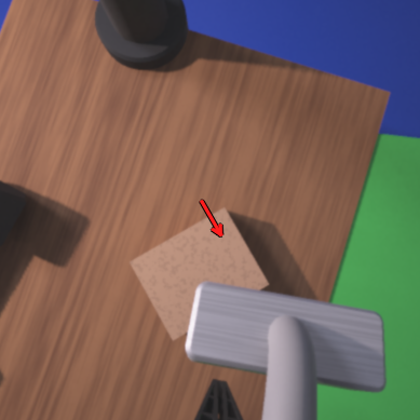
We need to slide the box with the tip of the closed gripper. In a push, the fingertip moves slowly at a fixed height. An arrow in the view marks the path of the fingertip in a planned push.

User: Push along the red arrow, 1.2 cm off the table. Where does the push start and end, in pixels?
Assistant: From [201, 201] to [220, 234]

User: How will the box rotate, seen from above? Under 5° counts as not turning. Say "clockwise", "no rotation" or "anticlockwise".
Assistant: clockwise
